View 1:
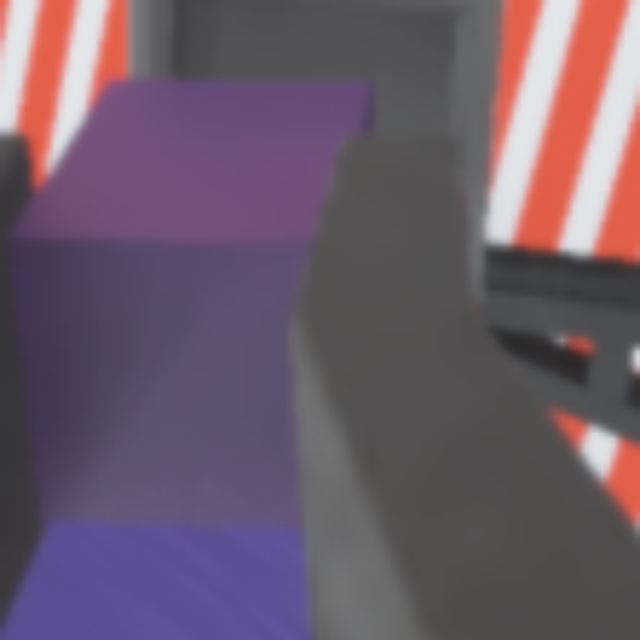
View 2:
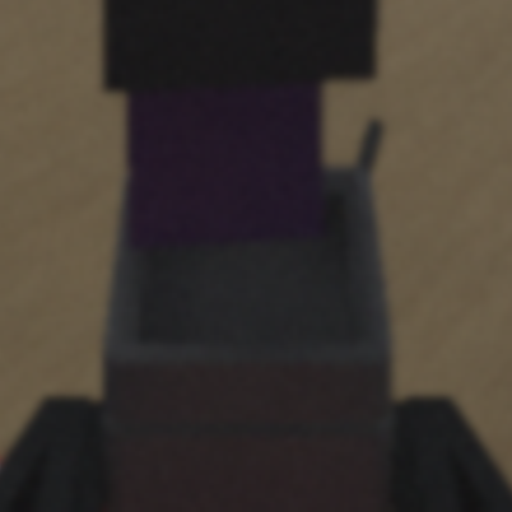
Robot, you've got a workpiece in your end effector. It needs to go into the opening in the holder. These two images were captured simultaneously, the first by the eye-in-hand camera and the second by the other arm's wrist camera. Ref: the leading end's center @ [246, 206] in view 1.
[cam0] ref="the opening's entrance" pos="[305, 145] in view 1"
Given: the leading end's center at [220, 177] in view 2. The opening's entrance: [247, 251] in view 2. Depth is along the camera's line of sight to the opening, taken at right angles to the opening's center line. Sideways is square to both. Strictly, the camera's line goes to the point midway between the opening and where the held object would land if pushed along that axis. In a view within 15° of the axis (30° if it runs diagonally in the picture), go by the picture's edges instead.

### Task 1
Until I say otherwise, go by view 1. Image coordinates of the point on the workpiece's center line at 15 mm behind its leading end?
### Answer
[209, 304]

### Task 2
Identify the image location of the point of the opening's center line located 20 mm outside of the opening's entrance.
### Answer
[264, 267]

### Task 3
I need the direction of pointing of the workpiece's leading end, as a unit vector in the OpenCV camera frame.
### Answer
[0.00, -0.29, 0.96]

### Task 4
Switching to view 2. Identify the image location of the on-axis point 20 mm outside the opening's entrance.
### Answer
[247, 50]

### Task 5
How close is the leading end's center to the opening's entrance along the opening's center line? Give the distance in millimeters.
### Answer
5.0 mm

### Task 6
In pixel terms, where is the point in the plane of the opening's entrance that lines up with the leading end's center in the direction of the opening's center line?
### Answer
[220, 226]

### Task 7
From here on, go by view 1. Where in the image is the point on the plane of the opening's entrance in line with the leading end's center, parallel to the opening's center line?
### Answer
[257, 177]

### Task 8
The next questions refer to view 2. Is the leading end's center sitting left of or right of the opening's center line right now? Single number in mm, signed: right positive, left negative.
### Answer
-2.6

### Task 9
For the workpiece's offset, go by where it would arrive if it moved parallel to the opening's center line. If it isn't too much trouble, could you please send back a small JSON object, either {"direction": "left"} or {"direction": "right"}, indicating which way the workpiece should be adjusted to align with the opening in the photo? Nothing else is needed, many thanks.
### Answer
{"direction": "right"}

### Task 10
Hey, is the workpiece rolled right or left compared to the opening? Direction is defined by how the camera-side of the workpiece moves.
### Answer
Right

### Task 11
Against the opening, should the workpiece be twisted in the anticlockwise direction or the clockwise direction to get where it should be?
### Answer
clockwise

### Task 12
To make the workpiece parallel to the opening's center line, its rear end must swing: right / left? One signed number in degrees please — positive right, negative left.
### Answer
0

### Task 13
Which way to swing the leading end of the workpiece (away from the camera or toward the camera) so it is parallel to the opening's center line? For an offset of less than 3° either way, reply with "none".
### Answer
none

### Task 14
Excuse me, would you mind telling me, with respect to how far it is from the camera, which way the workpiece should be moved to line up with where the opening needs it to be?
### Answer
Nearer the camera
